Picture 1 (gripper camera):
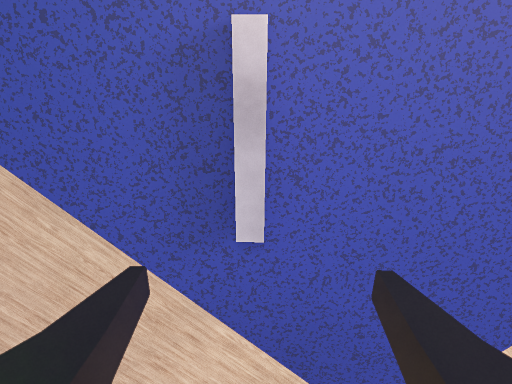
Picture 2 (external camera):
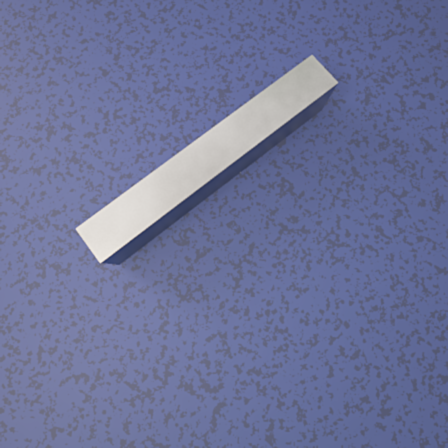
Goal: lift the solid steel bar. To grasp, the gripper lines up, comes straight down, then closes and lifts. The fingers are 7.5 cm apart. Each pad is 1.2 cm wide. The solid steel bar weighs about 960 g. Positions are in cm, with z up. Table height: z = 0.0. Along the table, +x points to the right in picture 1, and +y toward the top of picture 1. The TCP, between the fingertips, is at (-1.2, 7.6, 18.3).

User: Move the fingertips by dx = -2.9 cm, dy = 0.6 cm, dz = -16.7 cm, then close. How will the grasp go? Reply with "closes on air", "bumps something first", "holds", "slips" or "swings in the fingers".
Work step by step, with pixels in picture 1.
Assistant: Open fingertips: (178, 140) and (272, 141)
Their height above the table: 1.5 cm
Way in: clear.
The fingers overlap it by 1.5 cm from their tips.
Width at the pads: 2.3 cm
Once gripped, the pads press on it head-on.
Weight: about 960 g
Center of mass: (250, 138), 0.2 cm horizontally from the middle of where it's gripped
The pads can hold that.
Answer: holds

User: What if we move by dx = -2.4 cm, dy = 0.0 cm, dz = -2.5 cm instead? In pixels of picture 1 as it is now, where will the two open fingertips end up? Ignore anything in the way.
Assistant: (110, 239) and (294, 242)
